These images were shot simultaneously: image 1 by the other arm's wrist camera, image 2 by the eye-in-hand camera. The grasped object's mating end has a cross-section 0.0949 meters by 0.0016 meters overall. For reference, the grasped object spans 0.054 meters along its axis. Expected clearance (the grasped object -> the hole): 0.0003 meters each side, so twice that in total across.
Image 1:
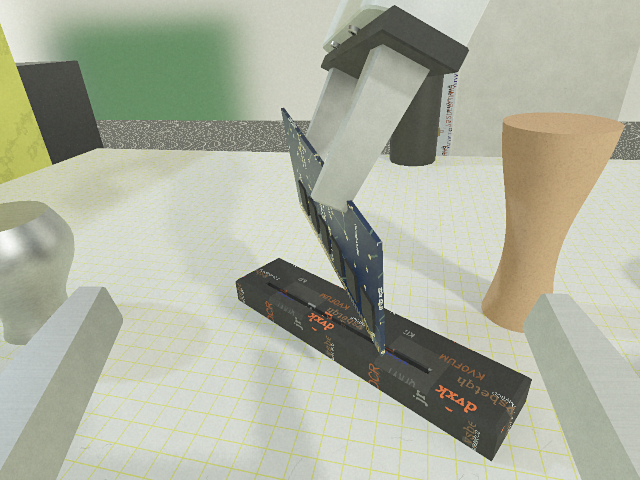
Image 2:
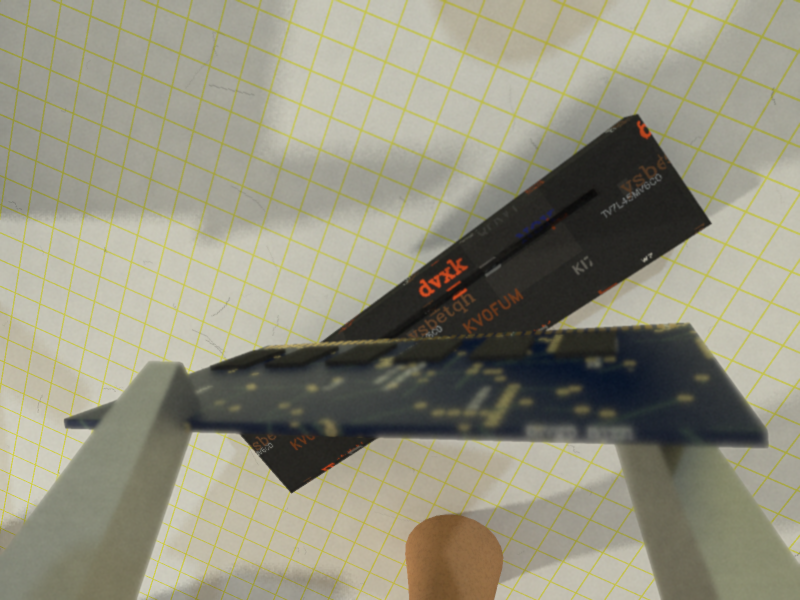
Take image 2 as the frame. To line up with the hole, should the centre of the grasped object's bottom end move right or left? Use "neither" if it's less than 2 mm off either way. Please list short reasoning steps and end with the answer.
Leading end at (444, 339), hole at (440, 302)
Gap along the axis ≈ 26.6 mm
Pushed straight in, it lands at (451, 305)
Its miss has a component of 11.9 px right
Scale that way ≈ 3.73 px/mm
Offset = 11.9 / 3.73 = 3.2 mm
Final answer: Left

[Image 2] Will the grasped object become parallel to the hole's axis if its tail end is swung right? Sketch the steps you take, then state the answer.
Leading end at (444, 339)
50 mm back along its center line: (331, 418)
If it were straight, that would be at (418, 473)
The difference has a component of 97.9 px left
At about 7.66 px/mm, that's 97.9 / 7.66 = 12.8 mm
Its tail end leans asin(12.8 / 50) = 15° that way, so its leading end points right
Final answer: Yes

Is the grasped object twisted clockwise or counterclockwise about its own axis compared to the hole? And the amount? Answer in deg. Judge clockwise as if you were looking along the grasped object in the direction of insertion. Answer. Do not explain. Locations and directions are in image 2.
Clockwise, 29 deg

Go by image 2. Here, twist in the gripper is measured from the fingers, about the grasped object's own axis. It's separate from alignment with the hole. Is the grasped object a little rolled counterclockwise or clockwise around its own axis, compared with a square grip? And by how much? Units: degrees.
Counterclockwise, 9 deg

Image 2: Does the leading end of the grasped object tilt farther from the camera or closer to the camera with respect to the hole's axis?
Farther

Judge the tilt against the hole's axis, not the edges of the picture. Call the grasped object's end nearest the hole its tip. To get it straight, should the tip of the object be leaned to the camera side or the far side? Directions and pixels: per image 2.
Lean it 4° to the camera side.
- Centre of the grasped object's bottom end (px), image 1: (334, 266)
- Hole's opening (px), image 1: (335, 319)
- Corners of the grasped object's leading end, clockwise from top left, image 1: (301, 209), (304, 209), (382, 349), (377, 351)
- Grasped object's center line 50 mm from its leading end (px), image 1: (320, 168)
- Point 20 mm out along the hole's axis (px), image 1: (334, 283)
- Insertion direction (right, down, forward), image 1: [0.04, 0.88, 0.46]
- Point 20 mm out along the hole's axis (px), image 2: (433, 325)
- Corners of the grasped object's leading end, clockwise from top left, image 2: (276, 345), (674, 323), (675, 331), (277, 351)
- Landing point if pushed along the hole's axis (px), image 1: (335, 315)

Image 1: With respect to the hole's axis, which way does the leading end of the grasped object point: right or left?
Right

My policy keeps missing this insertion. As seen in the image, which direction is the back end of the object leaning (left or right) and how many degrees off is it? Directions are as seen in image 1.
Left, 4 degrees
